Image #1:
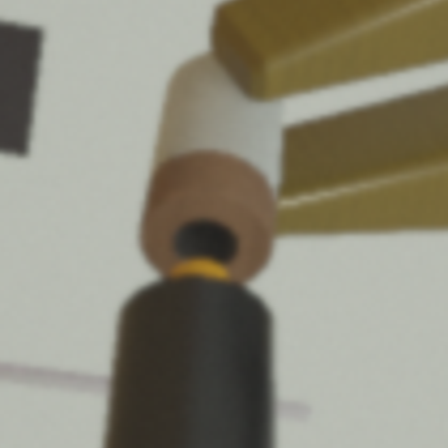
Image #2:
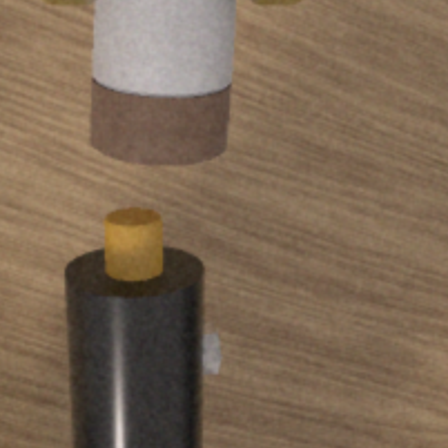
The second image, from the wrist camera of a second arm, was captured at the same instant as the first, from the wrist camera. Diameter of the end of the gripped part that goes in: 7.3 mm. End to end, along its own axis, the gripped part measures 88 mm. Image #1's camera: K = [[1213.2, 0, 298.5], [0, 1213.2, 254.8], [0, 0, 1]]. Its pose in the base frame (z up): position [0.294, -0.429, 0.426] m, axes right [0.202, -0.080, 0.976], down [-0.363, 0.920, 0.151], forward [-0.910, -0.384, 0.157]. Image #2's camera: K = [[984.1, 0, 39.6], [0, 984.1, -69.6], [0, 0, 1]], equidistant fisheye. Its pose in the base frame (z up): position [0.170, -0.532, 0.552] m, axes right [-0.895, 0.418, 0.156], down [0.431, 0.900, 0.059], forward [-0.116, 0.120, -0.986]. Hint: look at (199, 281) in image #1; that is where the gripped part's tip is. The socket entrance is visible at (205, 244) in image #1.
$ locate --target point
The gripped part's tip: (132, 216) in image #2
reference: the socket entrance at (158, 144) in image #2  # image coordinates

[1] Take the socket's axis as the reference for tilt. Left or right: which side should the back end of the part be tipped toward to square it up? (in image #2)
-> Left
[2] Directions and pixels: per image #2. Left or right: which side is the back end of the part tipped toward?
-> Right
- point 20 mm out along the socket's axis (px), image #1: (190, 360)
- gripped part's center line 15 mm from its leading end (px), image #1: (193, 382)
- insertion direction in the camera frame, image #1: [0.03, -0.66, 0.75]
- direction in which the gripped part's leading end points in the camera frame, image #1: [-0.02, -0.71, 0.70]
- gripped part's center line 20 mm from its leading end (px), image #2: (135, 355)
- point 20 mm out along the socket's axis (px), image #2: (149, 289)
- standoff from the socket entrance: 9.7 mm
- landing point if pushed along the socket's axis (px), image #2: (136, 144)
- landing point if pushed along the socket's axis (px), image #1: (206, 228)
